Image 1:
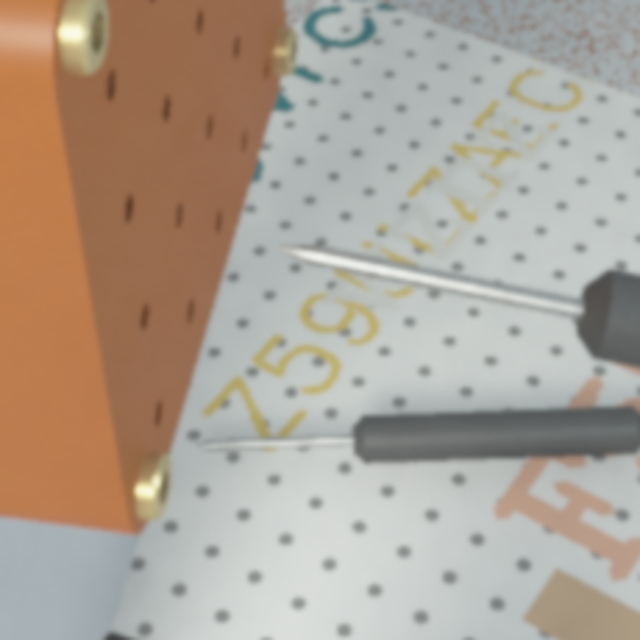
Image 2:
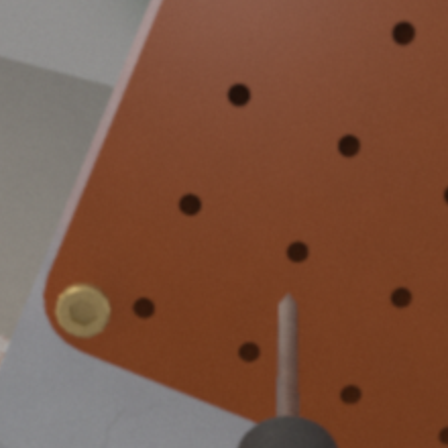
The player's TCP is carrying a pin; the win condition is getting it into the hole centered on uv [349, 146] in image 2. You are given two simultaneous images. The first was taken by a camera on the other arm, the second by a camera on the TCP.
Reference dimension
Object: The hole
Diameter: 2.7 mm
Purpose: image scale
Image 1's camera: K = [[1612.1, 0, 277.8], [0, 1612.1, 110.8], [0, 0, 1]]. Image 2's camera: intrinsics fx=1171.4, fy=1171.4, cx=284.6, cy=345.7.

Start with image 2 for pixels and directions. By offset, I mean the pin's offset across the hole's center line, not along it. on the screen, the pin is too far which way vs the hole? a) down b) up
a
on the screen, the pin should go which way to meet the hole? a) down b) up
b
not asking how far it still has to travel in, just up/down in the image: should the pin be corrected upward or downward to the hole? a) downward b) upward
b
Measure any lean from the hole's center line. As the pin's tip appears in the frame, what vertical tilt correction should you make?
Tip tilted down
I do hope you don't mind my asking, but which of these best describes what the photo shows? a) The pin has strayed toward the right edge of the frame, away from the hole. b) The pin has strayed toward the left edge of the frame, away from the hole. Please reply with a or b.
b
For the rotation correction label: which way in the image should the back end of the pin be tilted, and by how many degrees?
Right, 2.9°
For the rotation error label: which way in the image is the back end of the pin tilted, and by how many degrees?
Left, 2.9°
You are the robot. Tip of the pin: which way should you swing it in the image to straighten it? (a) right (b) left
b
